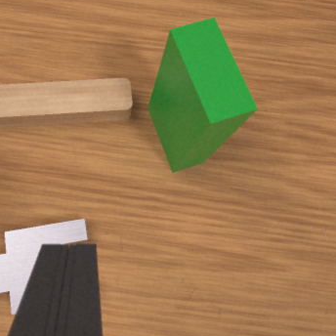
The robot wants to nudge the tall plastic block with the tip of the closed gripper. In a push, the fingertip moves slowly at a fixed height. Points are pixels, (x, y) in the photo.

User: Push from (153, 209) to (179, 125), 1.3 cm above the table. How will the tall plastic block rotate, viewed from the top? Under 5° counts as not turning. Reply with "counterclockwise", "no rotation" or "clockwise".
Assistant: counterclockwise
